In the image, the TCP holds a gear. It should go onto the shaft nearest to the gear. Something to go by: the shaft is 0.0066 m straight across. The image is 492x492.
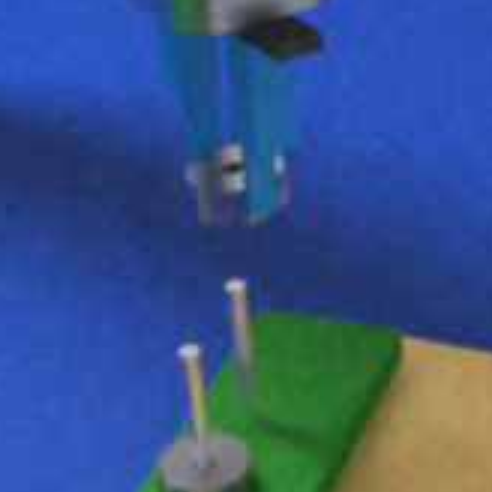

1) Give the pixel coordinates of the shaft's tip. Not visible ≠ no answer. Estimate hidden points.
(235, 285)
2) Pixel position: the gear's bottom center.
(239, 201)
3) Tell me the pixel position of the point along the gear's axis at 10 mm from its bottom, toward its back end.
(235, 175)
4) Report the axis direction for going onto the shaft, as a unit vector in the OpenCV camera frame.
[0.03, 0.84, 0.54]
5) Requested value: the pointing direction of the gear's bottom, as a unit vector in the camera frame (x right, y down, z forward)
[0.07, 0.85, 0.52]
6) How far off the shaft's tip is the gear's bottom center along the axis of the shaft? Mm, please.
32.5 mm
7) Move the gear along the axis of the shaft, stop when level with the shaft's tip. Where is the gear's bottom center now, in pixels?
(248, 282)
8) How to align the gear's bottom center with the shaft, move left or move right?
Left
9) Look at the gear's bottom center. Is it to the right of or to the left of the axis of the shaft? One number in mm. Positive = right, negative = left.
4.5
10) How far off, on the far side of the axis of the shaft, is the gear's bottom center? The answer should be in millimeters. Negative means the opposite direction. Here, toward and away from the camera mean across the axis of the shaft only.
1.1
